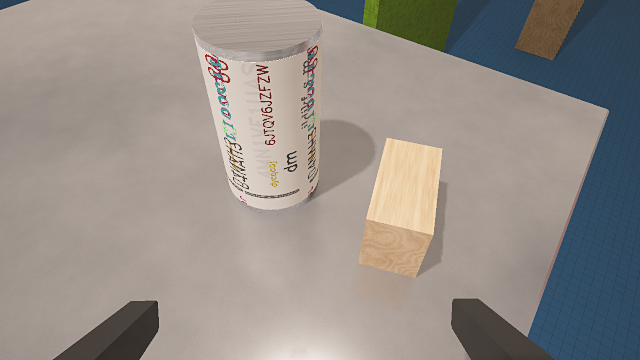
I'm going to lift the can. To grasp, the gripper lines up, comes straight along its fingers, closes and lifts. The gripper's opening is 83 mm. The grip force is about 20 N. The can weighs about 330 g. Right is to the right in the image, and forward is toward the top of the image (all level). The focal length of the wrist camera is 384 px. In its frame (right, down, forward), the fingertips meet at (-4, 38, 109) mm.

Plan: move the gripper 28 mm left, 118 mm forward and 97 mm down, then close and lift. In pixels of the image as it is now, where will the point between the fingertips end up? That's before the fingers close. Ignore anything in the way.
(270, 202)

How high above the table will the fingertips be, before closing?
10 mm

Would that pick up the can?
No.
